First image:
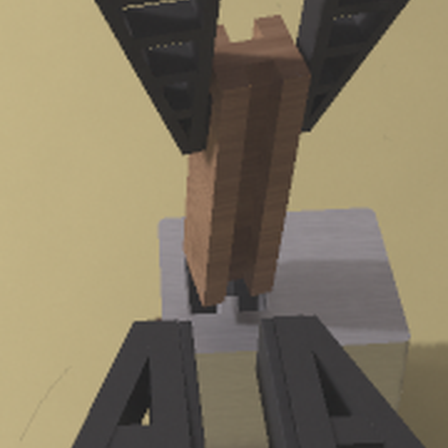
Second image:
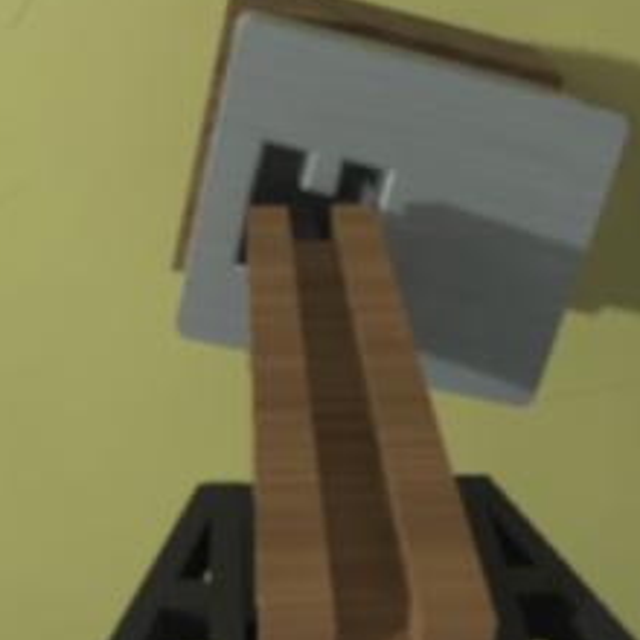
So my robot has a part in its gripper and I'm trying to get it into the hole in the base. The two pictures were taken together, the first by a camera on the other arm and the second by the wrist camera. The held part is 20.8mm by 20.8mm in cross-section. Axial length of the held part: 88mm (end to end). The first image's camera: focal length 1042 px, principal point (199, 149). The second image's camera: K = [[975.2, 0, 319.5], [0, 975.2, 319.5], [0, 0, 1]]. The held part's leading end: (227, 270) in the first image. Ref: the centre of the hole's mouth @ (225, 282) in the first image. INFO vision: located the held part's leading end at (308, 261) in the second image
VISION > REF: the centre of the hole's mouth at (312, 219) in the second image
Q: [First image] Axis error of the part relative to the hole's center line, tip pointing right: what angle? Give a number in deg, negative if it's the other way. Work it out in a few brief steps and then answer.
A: Tip at (227, 270)
50 mm back along its center line: (239, 159)
If it were straight, that would be at (227, 133)
The difference has a component of 12.7 px right
At about 3.86 px/mm, that's 12.7 / 3.86 = 3.3 mm
Its rear end leans asin(3.3 / 50) = 4° that way, so its tip points left
Final answer: -4
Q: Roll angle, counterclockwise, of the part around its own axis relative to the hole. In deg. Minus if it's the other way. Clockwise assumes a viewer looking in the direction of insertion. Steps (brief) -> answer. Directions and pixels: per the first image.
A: Across its tip, its midline runs from (192, 277) to (260, 262)
Matched to the hole, that would run from (191, 270) to (262, 269)
So it's rolled about 13° counterclockwise
Final answer: +13
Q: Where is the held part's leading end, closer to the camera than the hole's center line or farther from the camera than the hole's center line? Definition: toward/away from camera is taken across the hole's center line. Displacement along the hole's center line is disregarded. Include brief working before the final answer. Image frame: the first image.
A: The first image: tip at (227, 270), hole at (225, 282)
The second image: tip at (308, 261), hole at (312, 219)
Let g be the gap along the axis, d the offset away from the first image's camera, and s the offset to the right in the first image
s ≈ 0.3 mm
In the first image it looks 3.7 mm out along the axis: 0.7 g + 0.71 d = 3.7
In the second image it looks 6.7 mm out along the axis: 0.25 g - 0.8 d + 0.55 s = 6.7
Solving: g = 10.3 mm, d = -4.9 mm
Final answer: closer
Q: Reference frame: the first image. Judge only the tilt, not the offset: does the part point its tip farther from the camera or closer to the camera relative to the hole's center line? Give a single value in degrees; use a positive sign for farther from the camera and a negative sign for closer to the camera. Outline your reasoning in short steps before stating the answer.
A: Tip at (227, 270)
50 mm back along its center line: (239, 159)
If it were straight, that would be at (227, 133)
The difference has a component of 22.5 px closer to the camera
At about 2.37 px/mm, that's 22.5 / 2.37 = 9.5 mm
Its rear end leans asin(9.5 / 50) = 11° that way, so its tip points farther from the camera
Final answer: +11
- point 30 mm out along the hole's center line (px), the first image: (225, 208)
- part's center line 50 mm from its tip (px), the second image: (335, 446)
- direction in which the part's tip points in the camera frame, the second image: [-0.08, -0.52, 0.85]
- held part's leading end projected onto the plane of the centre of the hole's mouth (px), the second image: (305, 246)
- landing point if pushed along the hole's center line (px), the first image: (227, 294)
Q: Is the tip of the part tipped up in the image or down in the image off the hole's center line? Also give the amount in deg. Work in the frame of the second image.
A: up, 12°
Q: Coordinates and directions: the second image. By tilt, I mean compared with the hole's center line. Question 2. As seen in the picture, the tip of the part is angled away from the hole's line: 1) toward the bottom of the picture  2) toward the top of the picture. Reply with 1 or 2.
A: 2
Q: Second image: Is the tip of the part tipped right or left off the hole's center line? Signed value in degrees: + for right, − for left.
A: 0
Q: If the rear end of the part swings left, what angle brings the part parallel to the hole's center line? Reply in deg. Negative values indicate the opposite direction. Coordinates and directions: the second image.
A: 0
